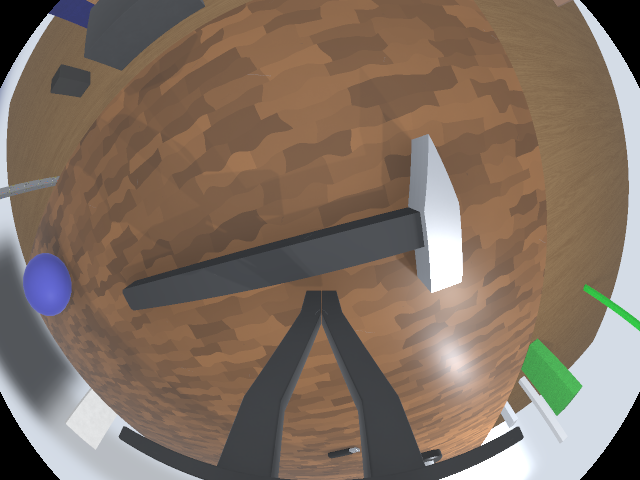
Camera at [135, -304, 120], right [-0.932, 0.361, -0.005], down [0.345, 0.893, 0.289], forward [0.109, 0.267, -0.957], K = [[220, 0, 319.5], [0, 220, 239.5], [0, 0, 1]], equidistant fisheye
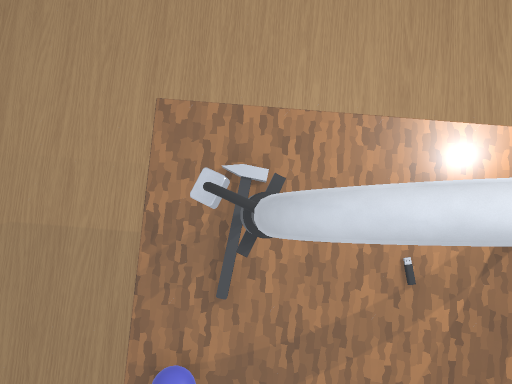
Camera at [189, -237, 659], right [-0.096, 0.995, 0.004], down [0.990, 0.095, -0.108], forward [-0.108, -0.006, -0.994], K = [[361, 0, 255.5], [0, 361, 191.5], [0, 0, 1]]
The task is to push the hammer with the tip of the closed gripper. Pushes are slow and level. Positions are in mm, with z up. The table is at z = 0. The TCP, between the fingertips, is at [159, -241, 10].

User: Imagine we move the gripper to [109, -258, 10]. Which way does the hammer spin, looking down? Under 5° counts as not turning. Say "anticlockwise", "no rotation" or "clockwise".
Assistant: clockwise
